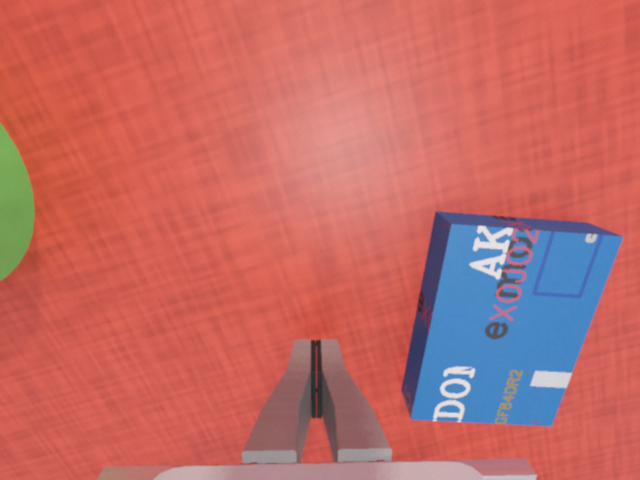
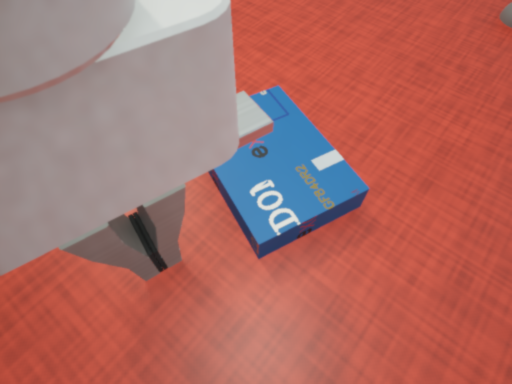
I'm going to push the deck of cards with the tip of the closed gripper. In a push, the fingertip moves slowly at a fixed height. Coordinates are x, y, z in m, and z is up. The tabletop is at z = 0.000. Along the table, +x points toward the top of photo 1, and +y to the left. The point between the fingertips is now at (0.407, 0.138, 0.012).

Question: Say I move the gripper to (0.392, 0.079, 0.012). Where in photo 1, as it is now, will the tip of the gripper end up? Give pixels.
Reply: (444, 385)

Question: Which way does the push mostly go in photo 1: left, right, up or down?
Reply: right

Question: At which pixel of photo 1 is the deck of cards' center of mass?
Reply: (496, 324)

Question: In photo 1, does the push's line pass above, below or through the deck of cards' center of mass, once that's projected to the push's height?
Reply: Below it

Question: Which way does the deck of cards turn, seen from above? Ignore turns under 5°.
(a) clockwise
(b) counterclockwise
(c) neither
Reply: b

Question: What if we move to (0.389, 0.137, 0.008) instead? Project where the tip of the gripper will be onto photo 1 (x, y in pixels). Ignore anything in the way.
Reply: (318, 387)
